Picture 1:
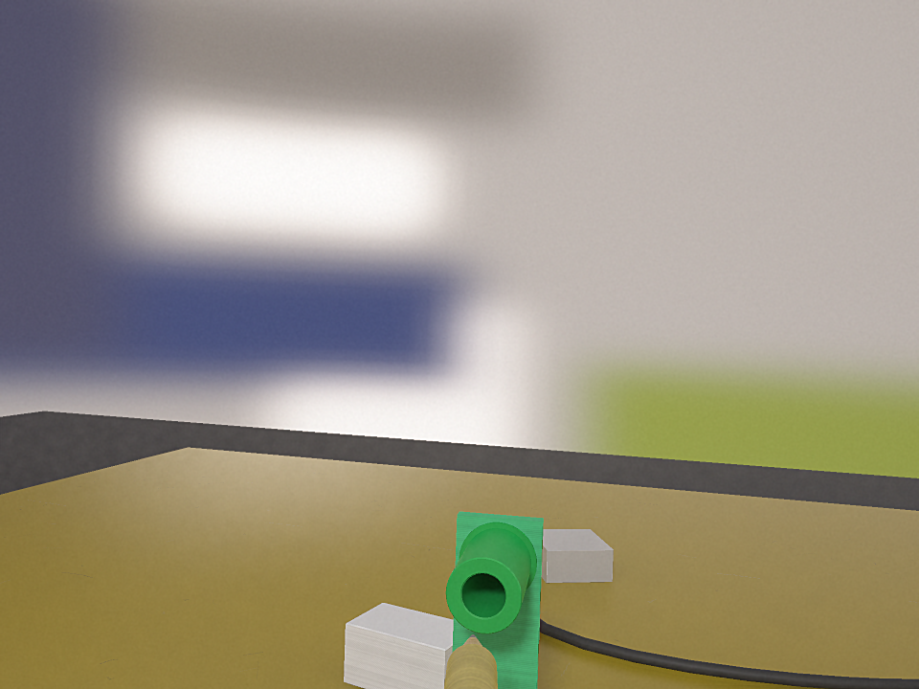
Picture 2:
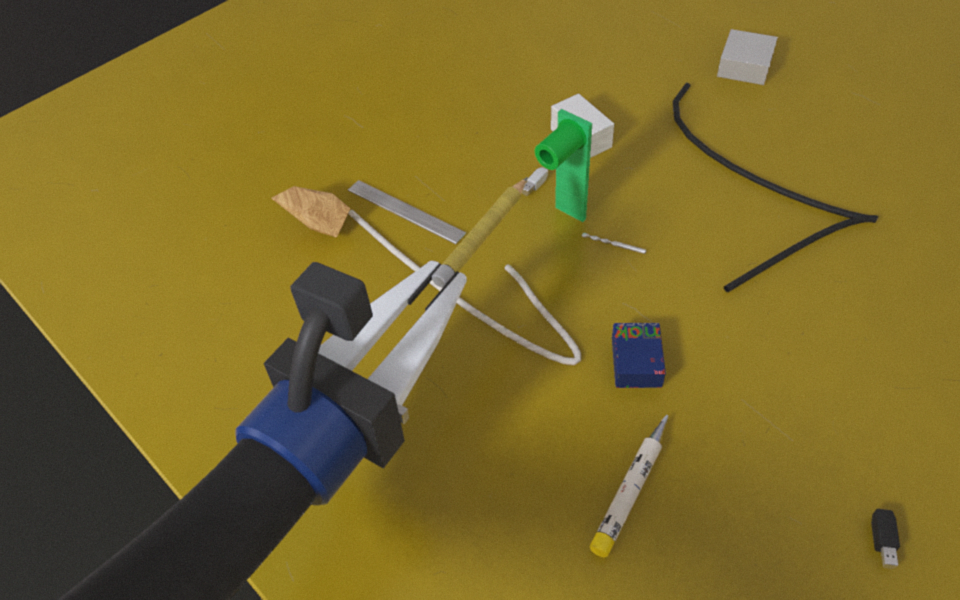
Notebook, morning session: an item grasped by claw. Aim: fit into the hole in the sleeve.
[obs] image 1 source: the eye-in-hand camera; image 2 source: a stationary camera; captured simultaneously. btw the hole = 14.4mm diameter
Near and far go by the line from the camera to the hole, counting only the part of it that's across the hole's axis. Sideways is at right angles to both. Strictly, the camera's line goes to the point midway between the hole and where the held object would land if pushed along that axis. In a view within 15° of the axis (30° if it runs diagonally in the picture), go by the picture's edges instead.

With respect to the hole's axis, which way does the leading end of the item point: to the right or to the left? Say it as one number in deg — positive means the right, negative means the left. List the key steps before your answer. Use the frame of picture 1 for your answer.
Leading end at (473, 636)
30 mm back along its center line: (471, 683)
If it were straight, that would be at (453, 686)
The difference has a component of 15.3 px to the right
At about 4.1 px/mm, that's 15.3 / 4.1 = 3.7 mm
Its rear end leans asin(3.7 / 30) = 7° that way, so its leading end points to the left
Answer: -7

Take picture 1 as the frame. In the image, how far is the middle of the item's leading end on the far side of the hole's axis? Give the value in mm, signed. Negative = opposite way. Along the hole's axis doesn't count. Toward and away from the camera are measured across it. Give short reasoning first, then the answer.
Picture 1: leading end at (473, 636), hole at (483, 596)
Picture 2: leading end at (527, 177), hole at (546, 157)
Let g be the gap along the axis, d the offset away from picture 1's camera, and s the offset to the right in picture 1
s ≈ 1.7 mm
In picture 1 it looks 11.4 mm out along the axis: 0.37 g + 0.93 d - 0.01 s = 11.4
In picture 2 it looks 22.2 mm out along the axis: 0.8 g + 0.58 d - 0.15 s = 22.2
Solving: g = 26.9 mm, d = 1.6 mm
Answer: 1.6

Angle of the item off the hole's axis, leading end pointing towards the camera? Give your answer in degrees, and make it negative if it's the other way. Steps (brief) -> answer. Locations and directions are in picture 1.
Leading end at (473, 636)
30 mm back along its center line: (471, 683)
If it were straight, that would be at (453, 686)
The difference has a component of 9.2 px nearer to the camera
At about 3.87 px/mm, that's 9.2 / 3.87 = 2.4 mm
Its rear end leans asin(2.4 / 30) = 5° that way, so its leading end points further from the camera
Answer: -5

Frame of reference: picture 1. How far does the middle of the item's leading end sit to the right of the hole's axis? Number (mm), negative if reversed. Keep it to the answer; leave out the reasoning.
1.7

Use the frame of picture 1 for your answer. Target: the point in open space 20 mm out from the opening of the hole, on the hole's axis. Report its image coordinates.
(473, 619)

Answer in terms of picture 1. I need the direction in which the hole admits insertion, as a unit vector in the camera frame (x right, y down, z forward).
[0.18, -0.02, 0.98]

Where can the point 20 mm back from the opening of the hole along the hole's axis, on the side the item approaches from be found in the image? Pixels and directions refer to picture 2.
(531, 170)

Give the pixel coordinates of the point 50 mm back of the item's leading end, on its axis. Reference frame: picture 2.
(495, 215)

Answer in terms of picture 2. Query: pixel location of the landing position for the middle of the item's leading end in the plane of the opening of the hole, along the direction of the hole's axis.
(547, 159)

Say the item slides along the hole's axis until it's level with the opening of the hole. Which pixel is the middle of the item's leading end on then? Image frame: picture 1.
(486, 603)
